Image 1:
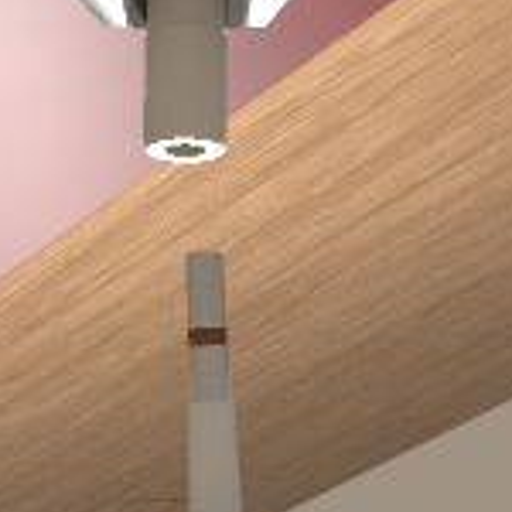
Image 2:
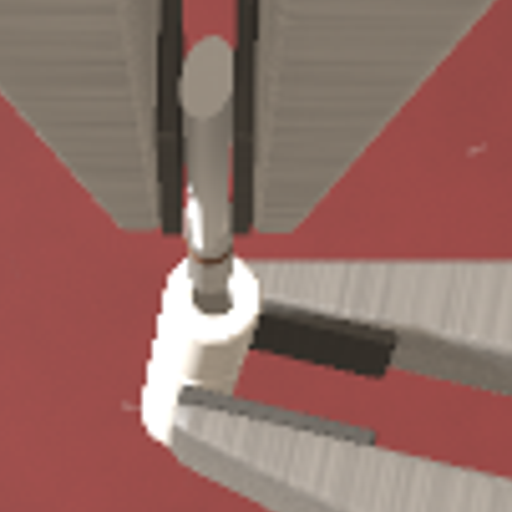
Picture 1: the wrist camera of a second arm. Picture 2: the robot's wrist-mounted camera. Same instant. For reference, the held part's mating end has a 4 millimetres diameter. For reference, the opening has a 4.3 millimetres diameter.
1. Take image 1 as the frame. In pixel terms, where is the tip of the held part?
(204, 253)
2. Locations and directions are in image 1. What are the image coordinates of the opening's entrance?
(185, 150)
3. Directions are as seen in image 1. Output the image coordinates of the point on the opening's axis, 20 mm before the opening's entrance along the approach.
(183, 338)
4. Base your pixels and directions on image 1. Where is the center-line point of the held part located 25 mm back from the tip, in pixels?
(215, 506)
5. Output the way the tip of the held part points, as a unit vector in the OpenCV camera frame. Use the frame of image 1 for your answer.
[-0.04, -0.94, 0.34]
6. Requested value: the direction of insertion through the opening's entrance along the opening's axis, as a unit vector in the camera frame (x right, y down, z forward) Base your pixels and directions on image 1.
[0.00, -0.91, 0.42]
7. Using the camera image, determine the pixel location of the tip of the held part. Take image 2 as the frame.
(210, 272)
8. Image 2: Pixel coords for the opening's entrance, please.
(214, 295)
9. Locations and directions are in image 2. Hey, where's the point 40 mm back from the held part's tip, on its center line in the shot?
(207, 93)
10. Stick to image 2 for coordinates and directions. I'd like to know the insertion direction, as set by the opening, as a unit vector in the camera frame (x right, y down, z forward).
[-0.09, 0.40, 0.91]
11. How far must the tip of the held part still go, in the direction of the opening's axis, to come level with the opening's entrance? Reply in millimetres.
11 mm
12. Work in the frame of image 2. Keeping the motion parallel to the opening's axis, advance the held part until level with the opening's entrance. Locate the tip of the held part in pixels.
(199, 313)
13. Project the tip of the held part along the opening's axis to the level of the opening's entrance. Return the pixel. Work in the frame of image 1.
(204, 153)
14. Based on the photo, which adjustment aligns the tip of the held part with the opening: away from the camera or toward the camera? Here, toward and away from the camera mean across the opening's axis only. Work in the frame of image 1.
toward
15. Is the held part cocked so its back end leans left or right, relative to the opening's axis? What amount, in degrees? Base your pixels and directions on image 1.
right, 3°
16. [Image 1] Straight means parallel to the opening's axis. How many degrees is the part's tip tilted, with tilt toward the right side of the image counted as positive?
-3°
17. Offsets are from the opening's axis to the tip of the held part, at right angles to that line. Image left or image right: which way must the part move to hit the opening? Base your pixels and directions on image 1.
Image left
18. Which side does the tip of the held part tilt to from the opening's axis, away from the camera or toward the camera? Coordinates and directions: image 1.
toward
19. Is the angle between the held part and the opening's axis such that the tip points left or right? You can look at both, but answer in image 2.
right
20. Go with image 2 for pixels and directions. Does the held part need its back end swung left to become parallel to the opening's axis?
no
